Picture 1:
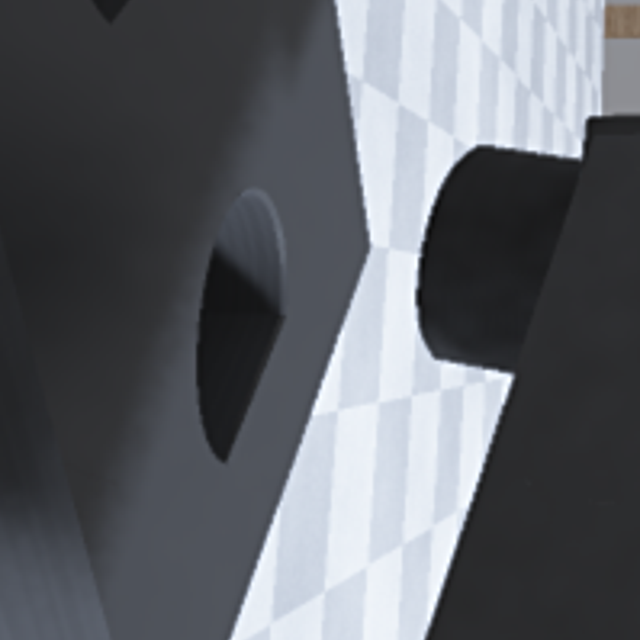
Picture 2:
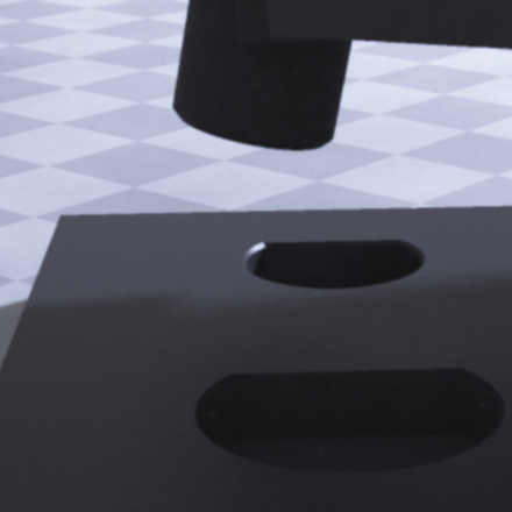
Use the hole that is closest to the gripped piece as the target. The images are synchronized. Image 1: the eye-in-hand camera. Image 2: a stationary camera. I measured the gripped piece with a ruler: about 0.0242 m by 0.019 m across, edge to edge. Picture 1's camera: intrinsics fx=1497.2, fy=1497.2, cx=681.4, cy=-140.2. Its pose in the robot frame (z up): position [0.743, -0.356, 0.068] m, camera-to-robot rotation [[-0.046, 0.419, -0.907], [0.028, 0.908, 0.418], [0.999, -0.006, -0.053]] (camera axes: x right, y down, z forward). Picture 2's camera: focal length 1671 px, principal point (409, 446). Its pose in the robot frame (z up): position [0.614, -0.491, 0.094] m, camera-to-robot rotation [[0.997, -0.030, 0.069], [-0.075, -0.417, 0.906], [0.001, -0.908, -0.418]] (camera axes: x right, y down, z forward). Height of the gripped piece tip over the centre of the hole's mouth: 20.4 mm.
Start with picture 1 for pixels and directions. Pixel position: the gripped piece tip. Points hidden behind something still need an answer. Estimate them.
(455, 250)
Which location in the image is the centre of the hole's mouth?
(245, 322)
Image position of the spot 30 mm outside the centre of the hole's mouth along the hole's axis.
(525, 325)
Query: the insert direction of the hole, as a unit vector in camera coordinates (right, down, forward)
[-1.00, 0.01, 0.05]
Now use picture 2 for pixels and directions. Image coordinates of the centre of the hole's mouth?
(334, 258)
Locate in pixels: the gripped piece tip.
(252, 128)
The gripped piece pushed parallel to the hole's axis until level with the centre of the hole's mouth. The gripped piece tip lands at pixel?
(257, 261)
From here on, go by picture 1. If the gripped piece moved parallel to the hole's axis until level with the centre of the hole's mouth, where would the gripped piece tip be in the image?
(277, 248)
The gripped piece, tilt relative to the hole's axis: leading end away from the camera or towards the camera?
away
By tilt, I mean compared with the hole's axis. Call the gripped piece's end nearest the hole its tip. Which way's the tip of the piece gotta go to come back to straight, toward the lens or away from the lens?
Toward
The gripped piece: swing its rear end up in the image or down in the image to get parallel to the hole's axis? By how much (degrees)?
9° up
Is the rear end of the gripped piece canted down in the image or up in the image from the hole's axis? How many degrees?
9° down
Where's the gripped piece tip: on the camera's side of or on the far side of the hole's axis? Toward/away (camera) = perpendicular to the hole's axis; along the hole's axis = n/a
far side
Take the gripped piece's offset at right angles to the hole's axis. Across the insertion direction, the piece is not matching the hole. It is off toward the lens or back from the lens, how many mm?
Back from the lens, 9 mm.
